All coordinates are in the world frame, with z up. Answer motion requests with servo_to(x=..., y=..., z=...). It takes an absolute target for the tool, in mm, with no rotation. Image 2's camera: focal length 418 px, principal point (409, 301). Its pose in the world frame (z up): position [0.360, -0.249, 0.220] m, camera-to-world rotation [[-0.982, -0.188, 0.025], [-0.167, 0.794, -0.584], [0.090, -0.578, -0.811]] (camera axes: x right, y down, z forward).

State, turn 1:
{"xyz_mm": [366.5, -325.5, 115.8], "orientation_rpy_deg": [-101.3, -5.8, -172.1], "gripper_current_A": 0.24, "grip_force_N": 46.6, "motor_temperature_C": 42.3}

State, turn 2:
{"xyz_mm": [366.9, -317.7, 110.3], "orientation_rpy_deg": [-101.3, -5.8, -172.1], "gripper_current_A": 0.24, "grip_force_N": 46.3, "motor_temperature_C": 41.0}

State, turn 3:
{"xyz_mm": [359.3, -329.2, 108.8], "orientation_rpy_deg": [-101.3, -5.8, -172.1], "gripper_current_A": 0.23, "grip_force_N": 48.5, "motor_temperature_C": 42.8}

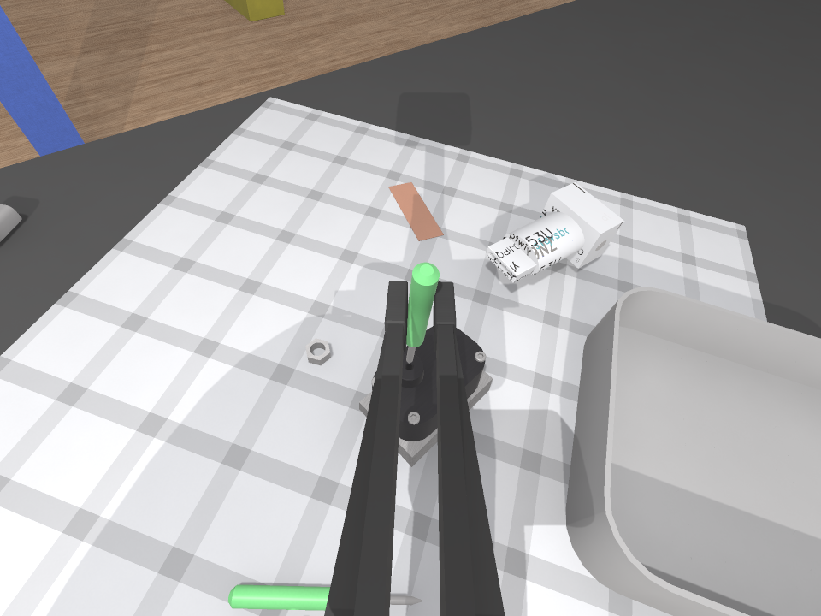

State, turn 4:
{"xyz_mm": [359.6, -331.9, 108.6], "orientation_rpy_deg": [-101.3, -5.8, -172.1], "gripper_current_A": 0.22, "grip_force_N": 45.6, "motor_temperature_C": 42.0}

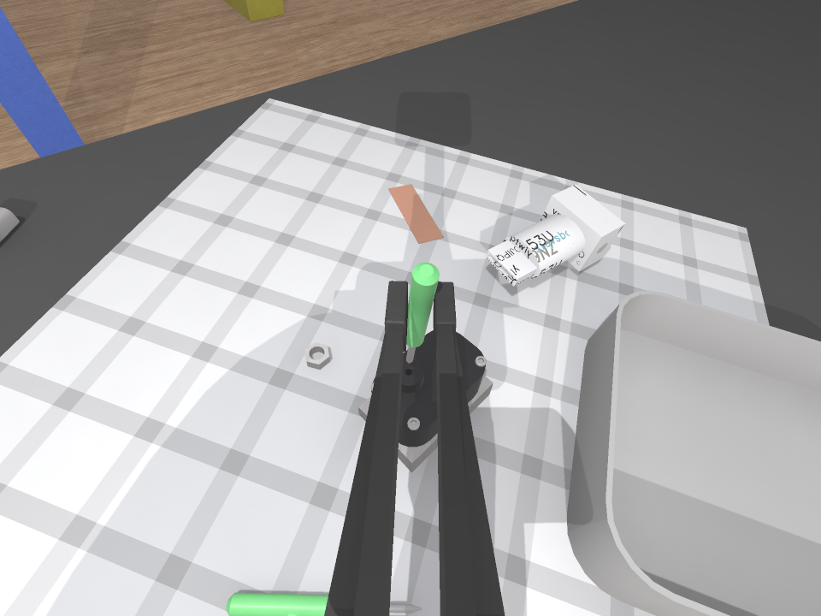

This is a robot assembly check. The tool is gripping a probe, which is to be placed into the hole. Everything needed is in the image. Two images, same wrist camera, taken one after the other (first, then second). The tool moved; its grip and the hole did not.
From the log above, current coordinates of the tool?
[359.6, -331.9, 108.6]
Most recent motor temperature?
42.0 C
